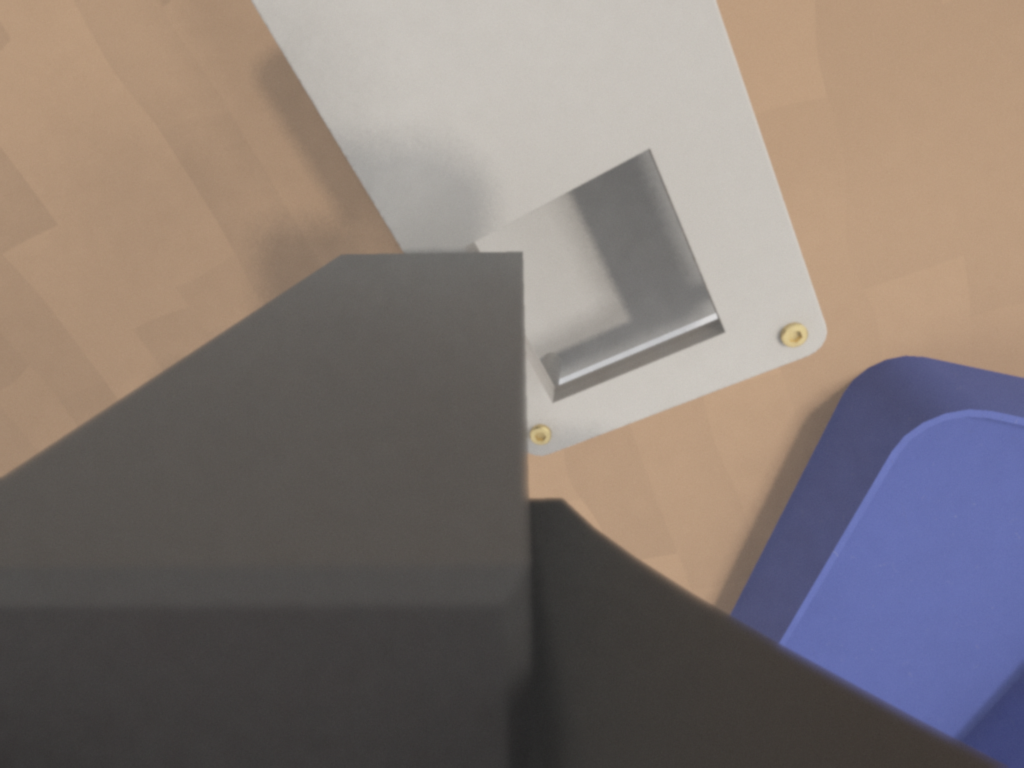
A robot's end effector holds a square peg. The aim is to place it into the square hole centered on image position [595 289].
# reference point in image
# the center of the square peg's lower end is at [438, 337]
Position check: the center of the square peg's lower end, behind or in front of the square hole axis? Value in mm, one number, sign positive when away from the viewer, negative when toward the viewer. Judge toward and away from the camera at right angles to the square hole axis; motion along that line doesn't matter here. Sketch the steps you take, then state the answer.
Tip at [438, 337], square hole at [595, 289]
Gap along the axis ≈ 6.8 mm
Pushed straight in, it lands at [447, 323]
Its miss has a component of 80.7 px away from the viewer
Scale that way ≈ 5.1 px/mm
Offset = 80.7 / 5.1 = 15.8 mm
So: +15.8
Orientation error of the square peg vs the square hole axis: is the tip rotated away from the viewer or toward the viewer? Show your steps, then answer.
If it were straight, the square peg would be seen about 26° from end-on
It's seen about 20° from end-on
Its rear end leans 26 - 20 = 6° toward the viewer, so its tip points away from the viewer
So: away
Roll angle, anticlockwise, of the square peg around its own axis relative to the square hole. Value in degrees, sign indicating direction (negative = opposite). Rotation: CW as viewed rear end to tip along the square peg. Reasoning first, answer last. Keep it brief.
Across its tip, its midline runs from [361, 338] to [517, 336]
Matched to the square hole, that would run from [373, 371] to [507, 301]
So it's rolled about 27° clockwise
So: -27
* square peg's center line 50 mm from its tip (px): [374, 494]
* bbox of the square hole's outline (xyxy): [464, 148, 725, 403]
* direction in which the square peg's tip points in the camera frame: [0.01, -0.39, 0.92]
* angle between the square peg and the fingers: 0°
